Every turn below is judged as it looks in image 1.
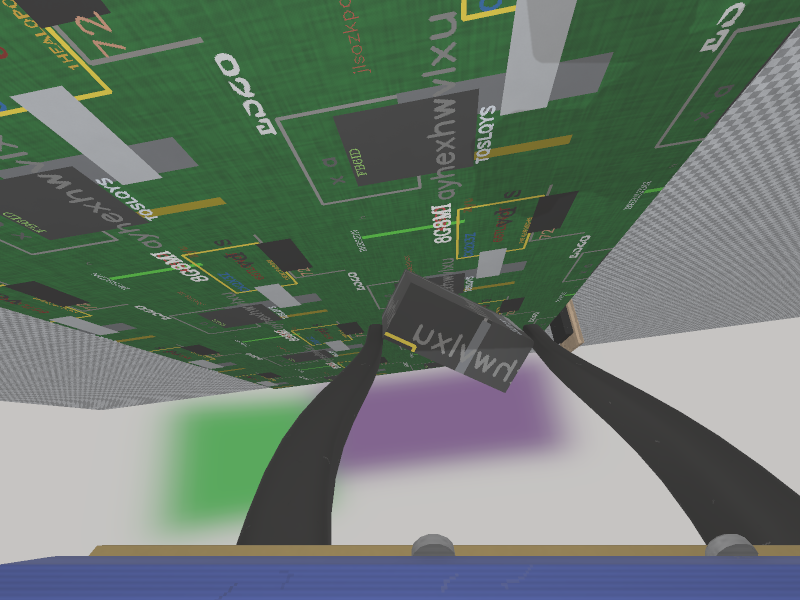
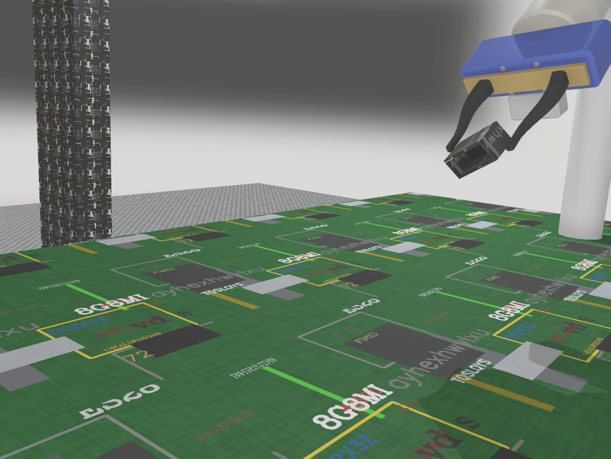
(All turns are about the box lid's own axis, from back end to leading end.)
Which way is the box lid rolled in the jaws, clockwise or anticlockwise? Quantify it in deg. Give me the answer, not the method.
26° clockwise

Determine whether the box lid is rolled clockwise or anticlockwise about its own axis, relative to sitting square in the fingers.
Clockwise

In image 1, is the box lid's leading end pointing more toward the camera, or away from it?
Away
